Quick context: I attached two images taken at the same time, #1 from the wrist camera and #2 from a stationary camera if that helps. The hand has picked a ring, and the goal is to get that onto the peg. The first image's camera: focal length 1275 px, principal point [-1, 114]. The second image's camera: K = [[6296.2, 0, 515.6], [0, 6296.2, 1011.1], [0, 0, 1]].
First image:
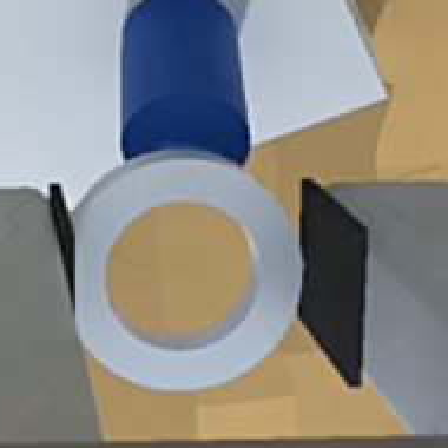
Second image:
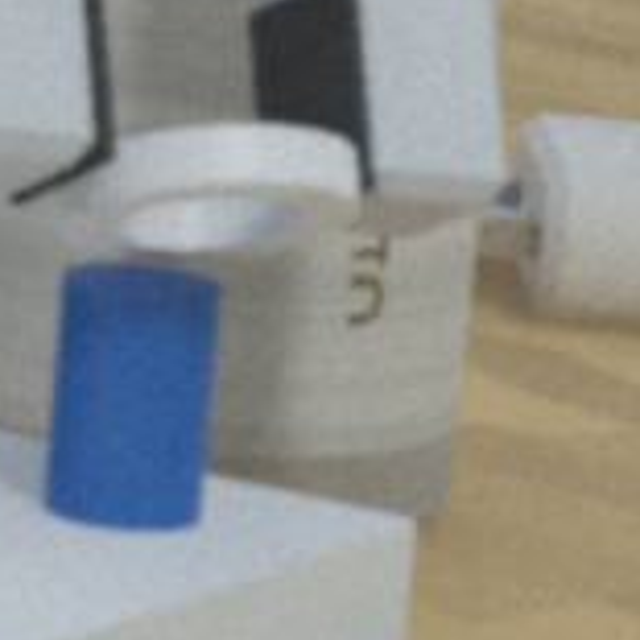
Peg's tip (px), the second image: [142, 279]
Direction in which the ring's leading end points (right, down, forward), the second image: [0.09, 0.99, -0.12]
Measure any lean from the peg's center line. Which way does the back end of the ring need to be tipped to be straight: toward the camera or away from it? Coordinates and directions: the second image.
The back end needs to be tipped toward the camera.
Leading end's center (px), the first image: [175, 262]
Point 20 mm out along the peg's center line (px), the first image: [195, 293]
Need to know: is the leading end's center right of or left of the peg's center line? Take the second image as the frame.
Right
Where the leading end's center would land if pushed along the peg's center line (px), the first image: [172, 218]
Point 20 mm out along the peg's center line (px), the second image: [165, 19]
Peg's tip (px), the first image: [185, 144]
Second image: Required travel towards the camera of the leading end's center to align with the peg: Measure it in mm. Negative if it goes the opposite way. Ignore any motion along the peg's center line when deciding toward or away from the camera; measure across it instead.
-8
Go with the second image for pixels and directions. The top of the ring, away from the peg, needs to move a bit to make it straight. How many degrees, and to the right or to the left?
10° to the right
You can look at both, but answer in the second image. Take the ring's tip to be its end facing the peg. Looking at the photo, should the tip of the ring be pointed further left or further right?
It should be pointed further left.
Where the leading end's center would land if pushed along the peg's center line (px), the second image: [203, 306]
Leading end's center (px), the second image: [211, 224]
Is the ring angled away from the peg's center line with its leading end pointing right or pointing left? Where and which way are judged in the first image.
Left
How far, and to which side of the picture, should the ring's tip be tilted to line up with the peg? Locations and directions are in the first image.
8° to the right
